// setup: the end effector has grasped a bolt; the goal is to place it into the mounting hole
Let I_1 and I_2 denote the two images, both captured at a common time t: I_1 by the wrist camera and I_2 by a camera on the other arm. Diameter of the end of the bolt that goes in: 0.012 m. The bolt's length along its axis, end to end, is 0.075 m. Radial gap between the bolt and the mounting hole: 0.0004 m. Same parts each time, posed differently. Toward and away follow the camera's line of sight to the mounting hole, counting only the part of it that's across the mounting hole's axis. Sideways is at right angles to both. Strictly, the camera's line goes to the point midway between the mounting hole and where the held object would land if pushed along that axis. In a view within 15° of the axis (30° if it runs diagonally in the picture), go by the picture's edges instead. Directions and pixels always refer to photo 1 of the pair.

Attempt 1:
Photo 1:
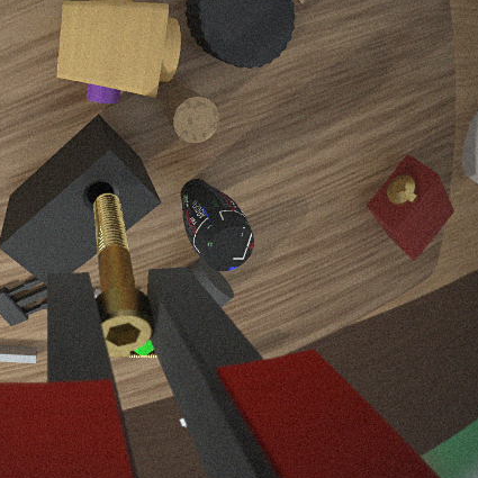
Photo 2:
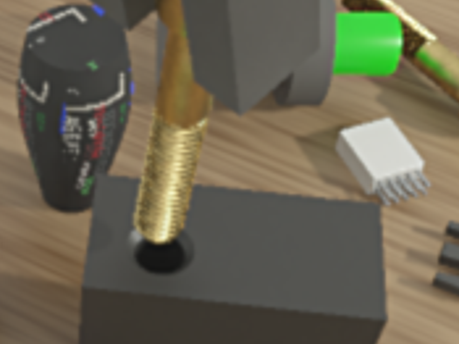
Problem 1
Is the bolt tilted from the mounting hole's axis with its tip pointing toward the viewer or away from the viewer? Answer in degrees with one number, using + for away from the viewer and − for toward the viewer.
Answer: -1
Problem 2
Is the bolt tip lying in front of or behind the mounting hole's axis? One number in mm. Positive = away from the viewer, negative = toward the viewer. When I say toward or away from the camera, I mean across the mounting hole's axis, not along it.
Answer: 0.7
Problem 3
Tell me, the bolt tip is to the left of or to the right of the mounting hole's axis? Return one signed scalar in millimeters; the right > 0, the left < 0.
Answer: 1.9
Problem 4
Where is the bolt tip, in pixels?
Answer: [107, 204]

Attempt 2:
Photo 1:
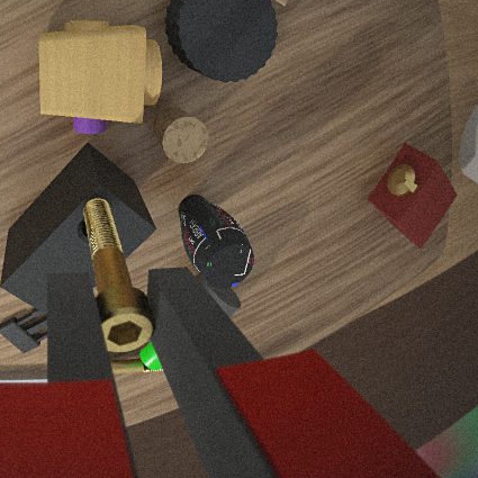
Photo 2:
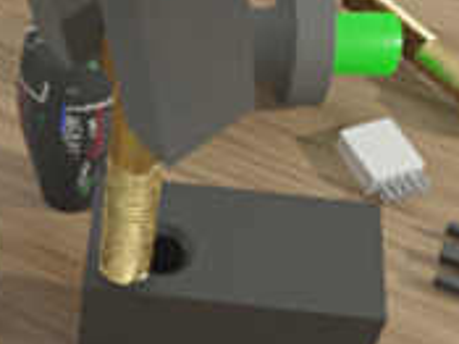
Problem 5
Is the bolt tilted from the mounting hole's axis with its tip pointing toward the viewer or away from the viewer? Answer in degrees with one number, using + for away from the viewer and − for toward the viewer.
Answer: 0
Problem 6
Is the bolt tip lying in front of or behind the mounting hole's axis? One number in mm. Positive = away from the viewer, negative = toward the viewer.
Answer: -10.6
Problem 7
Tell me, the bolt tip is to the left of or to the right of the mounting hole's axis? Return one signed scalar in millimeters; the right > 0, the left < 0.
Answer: 2.4
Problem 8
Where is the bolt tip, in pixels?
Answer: [96, 209]

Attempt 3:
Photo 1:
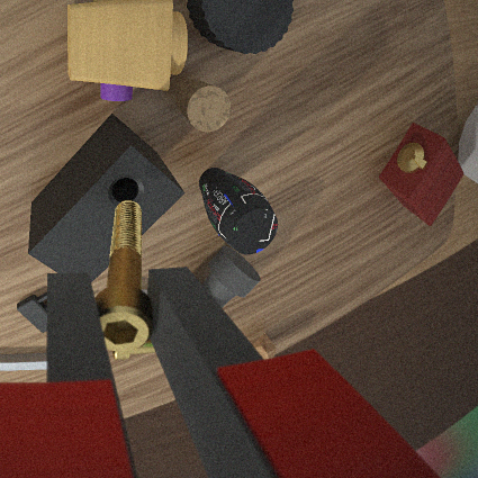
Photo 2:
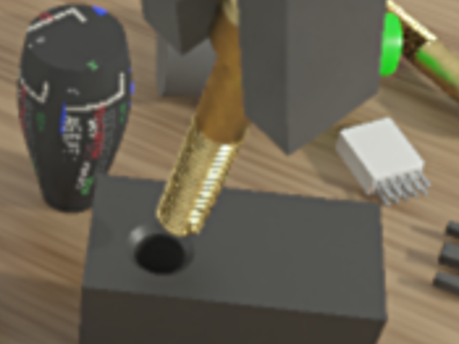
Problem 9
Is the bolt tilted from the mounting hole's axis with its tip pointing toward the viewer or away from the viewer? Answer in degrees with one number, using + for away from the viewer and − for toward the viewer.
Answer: 5
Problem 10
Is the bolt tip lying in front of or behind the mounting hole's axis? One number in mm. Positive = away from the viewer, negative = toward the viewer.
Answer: 4.1
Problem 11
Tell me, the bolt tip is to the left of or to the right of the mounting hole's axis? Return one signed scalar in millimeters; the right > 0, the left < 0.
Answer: -2.3
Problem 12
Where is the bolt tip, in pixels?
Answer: [128, 211]

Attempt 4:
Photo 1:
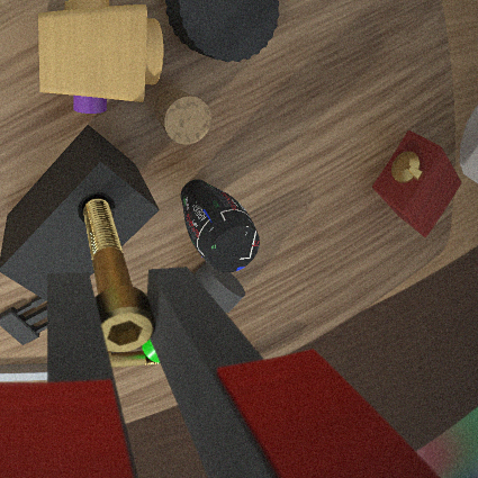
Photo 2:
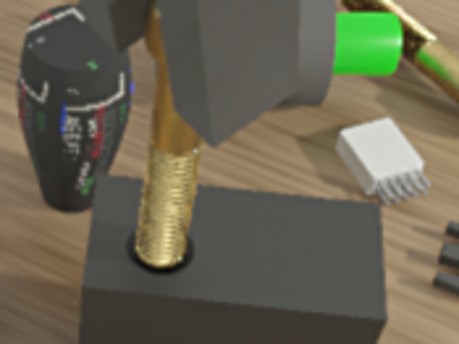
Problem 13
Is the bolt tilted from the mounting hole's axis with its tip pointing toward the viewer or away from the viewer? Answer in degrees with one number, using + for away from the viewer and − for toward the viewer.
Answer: 0
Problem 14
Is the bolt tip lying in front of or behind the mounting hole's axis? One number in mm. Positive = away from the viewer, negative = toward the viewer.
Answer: 0.0
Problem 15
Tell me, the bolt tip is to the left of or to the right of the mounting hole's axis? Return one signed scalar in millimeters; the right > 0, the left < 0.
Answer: 0.0
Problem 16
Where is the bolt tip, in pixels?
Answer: [96, 209]
